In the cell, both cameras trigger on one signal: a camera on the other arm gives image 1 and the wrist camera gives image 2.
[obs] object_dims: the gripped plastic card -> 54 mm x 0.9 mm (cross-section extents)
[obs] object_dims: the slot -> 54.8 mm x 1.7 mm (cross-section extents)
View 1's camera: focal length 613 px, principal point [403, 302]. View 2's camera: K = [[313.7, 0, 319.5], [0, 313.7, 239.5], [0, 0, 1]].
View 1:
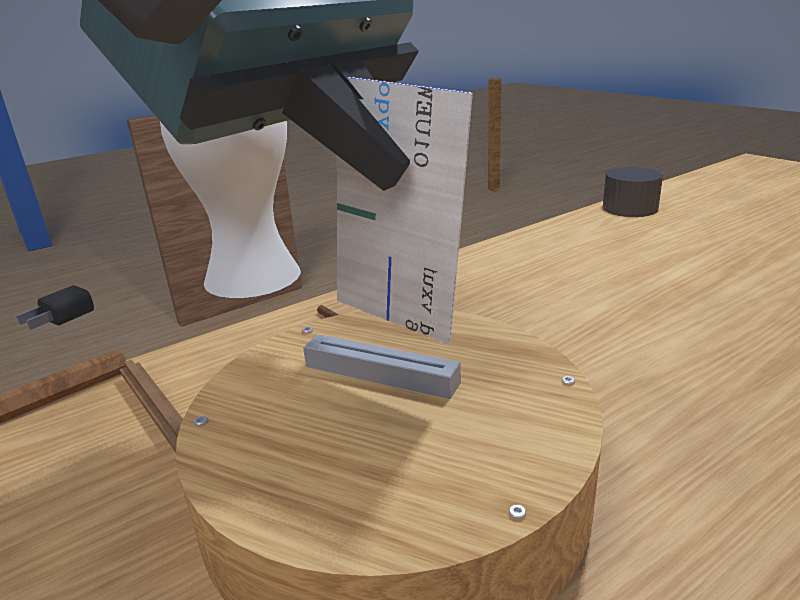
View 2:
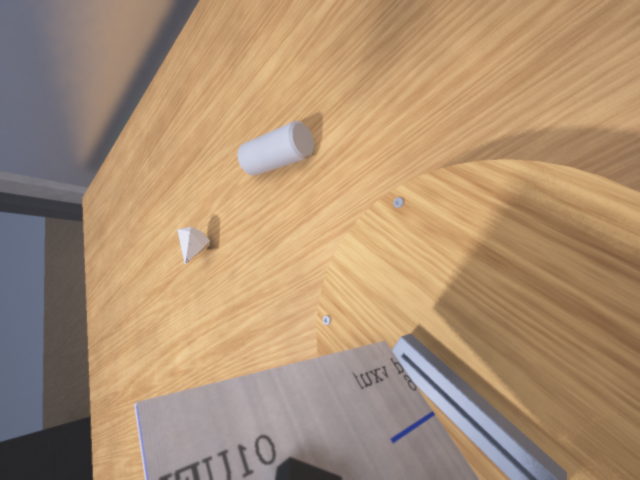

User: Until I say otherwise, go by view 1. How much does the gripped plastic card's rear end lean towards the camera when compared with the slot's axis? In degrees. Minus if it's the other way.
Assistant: -1
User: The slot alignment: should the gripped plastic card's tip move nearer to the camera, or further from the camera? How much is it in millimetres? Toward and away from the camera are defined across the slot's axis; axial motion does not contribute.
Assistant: further, 2.9 mm
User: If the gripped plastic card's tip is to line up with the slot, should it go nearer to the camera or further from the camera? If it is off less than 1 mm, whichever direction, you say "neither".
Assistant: further
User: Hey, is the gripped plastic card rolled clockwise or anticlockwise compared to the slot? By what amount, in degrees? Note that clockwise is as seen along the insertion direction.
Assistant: clockwise, 12°
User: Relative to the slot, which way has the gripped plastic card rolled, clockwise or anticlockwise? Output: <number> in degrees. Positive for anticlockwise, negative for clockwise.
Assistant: -12
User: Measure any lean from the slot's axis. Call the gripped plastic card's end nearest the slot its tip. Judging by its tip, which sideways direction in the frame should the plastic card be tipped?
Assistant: Right
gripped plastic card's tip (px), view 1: [390, 321]
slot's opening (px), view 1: [379, 353]
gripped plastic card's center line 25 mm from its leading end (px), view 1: [392, 260]
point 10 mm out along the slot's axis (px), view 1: [377, 331]
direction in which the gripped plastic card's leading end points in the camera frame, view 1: [-0.04, 0.90, 0.43]
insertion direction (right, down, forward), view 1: [0.06, 0.89, 0.45]
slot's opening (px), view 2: [460, 410]
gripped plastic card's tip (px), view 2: [431, 410]
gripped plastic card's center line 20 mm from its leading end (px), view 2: [400, 430]
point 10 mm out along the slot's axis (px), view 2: [452, 420]
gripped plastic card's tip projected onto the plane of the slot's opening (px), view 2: [446, 397]
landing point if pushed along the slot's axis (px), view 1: [393, 356]
